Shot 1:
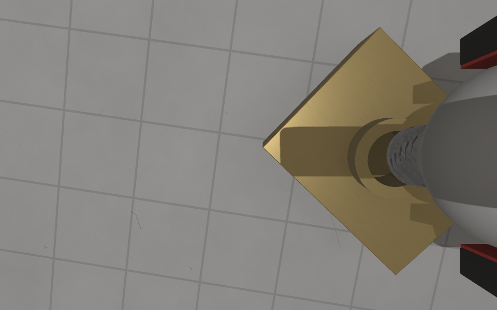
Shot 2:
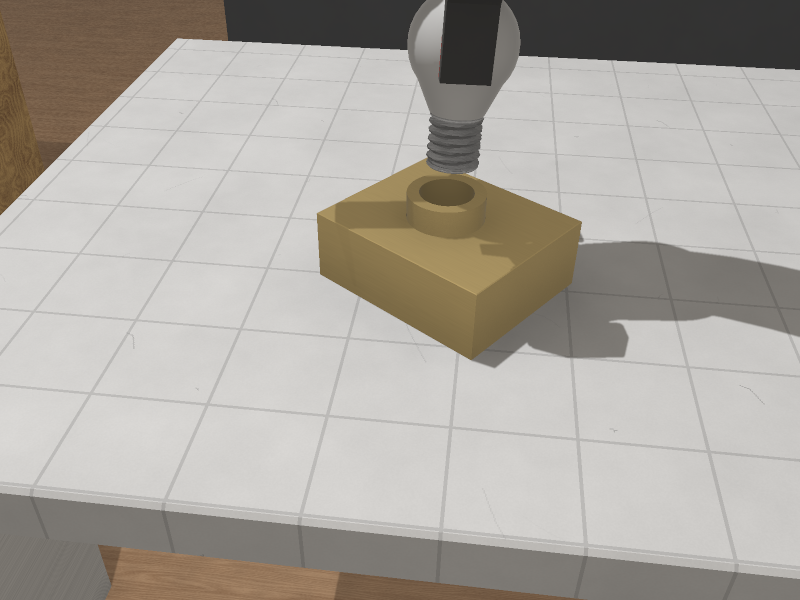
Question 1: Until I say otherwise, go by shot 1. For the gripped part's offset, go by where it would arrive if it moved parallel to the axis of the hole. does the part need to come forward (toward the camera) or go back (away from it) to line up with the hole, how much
forward, 1.1 mm
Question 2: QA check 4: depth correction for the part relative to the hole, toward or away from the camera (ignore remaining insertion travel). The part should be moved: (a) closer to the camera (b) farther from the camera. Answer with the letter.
a
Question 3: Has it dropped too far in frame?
No
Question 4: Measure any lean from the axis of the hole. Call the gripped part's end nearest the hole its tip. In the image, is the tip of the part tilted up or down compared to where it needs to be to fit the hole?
down
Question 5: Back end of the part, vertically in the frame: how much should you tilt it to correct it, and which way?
7°, down
